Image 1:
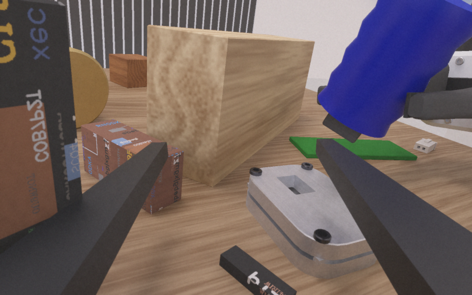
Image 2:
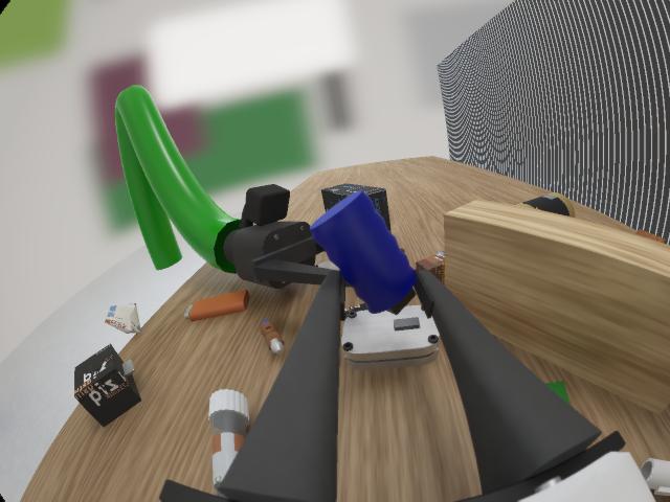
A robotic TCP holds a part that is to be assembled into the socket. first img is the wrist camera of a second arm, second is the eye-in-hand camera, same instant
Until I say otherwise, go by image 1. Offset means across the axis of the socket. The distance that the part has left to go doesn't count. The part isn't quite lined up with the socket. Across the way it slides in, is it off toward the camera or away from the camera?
away
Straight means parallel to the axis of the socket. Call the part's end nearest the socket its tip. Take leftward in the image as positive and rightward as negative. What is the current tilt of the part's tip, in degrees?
17.1°
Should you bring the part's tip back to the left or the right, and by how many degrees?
The right, 17.1°
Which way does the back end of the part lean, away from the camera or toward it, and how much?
Toward the camera, 17.3 degrees.
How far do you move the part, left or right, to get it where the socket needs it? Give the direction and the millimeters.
14 mm left
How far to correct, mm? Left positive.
14 mm
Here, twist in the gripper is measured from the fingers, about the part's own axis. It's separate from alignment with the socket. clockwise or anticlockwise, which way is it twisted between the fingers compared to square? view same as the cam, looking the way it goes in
anticlockwise
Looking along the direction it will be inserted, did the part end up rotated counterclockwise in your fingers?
Yes
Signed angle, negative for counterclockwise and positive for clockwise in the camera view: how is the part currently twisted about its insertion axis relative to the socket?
-36.7°
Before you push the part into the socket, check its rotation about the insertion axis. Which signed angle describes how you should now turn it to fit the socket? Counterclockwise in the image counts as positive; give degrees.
-36.7°
